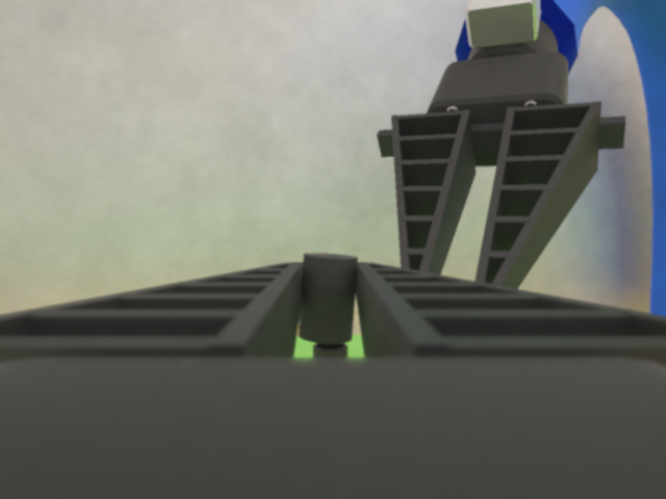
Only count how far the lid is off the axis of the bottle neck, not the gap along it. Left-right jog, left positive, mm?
-1.5 mm

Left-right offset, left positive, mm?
1.5 mm

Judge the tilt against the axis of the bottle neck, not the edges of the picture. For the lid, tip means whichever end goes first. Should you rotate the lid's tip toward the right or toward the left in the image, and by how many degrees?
Toward the right, 3.8°

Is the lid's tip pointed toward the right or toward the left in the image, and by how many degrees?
Toward the left, 3.8°

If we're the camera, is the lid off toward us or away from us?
toward us
